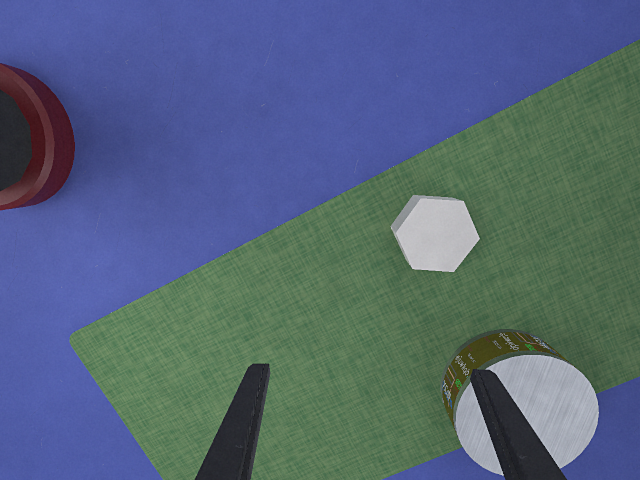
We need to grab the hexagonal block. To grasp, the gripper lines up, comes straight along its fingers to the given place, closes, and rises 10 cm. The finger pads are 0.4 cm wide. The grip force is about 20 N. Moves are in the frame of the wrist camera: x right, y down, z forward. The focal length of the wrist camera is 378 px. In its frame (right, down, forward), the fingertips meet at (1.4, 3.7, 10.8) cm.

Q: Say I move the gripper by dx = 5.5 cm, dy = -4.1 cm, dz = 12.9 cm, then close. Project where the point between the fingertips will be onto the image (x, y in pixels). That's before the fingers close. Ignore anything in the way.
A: (430, 233)

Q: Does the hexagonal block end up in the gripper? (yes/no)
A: yes

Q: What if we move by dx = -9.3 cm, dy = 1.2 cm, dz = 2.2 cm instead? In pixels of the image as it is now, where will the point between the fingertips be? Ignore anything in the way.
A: (88, 384)

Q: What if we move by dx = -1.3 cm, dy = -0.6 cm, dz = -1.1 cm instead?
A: (322, 363)
